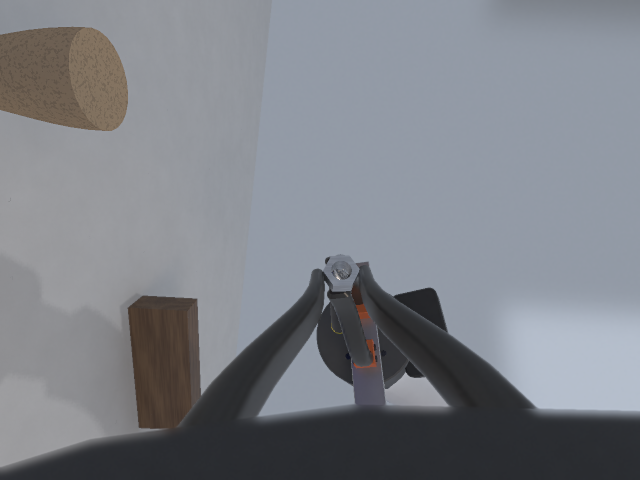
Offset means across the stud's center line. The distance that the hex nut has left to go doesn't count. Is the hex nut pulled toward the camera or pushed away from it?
pulled
